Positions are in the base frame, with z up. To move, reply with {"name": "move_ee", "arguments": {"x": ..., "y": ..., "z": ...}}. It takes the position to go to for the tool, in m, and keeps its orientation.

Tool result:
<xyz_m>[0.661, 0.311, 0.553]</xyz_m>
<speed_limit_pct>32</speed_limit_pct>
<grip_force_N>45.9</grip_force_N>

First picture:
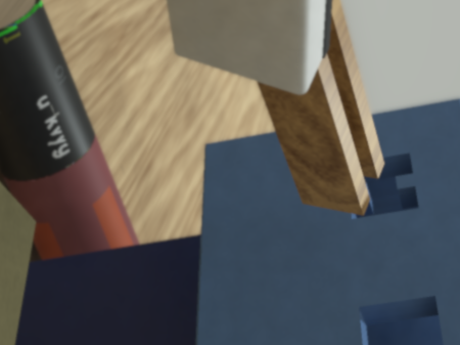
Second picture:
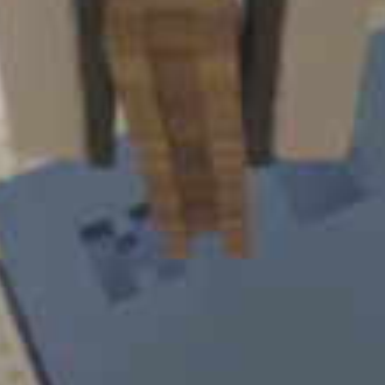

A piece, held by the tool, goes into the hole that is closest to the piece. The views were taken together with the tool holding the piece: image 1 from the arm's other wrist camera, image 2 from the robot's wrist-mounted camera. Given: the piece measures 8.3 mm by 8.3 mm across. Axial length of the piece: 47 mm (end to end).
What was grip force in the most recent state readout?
45.9 N
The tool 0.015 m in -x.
{"name": "move_ee", "arguments": {"x": 0.646, "y": 0.311, "z": 0.553}}
